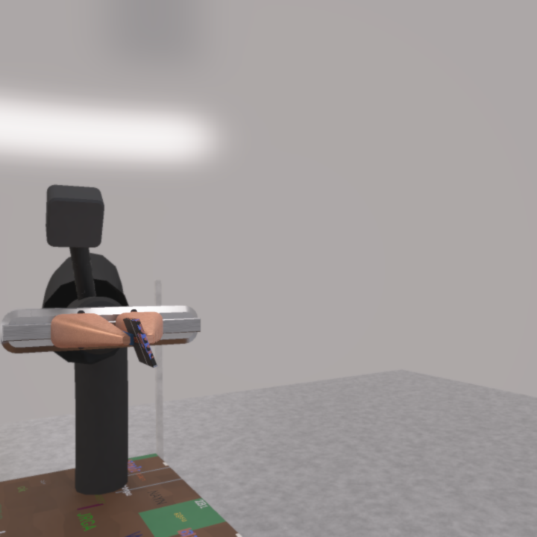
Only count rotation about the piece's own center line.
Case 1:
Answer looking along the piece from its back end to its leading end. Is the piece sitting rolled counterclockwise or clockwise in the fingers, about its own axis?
Clockwise

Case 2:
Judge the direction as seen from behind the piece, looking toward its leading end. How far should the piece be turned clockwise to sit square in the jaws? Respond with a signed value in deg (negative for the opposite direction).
-20
